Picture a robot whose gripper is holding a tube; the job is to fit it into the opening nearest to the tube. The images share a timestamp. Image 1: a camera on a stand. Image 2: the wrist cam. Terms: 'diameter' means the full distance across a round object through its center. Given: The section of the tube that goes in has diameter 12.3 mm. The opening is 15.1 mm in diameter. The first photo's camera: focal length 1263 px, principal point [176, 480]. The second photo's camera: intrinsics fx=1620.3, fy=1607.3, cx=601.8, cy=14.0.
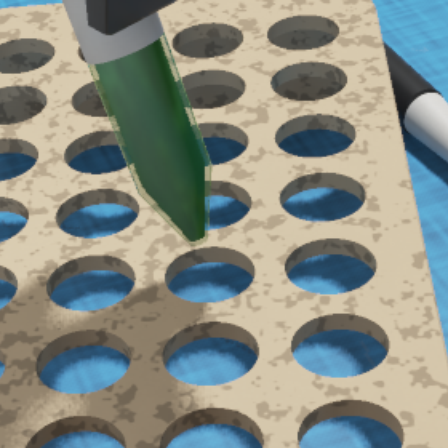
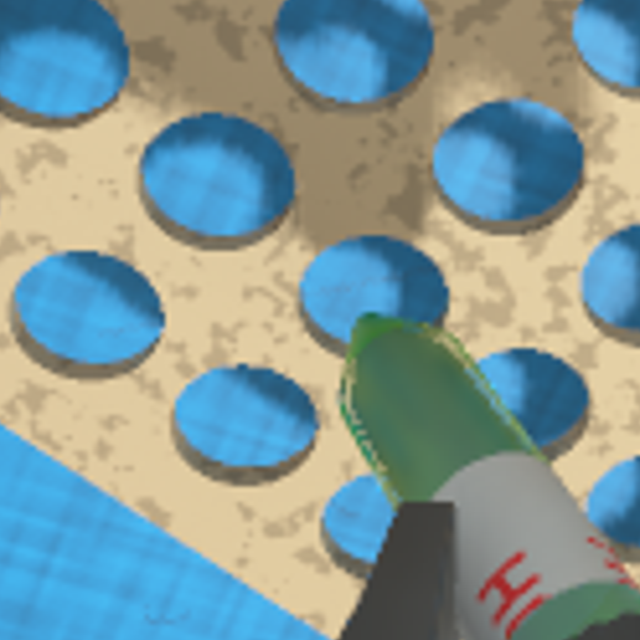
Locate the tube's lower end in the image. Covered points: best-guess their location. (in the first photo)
[198, 241]

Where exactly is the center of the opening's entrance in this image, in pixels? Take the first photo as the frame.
[209, 274]

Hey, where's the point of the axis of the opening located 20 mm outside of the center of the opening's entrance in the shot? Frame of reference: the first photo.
[200, 169]

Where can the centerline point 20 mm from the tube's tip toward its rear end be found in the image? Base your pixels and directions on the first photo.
[154, 125]

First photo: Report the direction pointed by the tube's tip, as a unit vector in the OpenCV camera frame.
[0.34, 0.80, 0.50]

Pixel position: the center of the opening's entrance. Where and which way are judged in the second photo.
[373, 301]

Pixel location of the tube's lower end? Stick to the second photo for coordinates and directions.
[368, 326]

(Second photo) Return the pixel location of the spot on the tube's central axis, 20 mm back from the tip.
[439, 438]

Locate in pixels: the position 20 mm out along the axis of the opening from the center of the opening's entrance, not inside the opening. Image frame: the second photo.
[362, 420]

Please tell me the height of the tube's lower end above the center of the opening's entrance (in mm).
8 mm

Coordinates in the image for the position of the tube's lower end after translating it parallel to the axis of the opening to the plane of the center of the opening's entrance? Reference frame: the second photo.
[372, 285]

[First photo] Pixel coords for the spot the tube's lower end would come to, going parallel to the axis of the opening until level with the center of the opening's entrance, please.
[202, 279]

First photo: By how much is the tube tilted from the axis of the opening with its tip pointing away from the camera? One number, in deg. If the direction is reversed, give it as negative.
-15

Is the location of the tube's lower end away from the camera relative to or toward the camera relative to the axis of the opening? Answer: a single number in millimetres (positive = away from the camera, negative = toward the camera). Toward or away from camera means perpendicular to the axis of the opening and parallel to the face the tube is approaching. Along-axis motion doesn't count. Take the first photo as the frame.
-1

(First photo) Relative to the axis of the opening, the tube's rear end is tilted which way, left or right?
Left

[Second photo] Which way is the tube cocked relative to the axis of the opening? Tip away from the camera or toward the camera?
Away
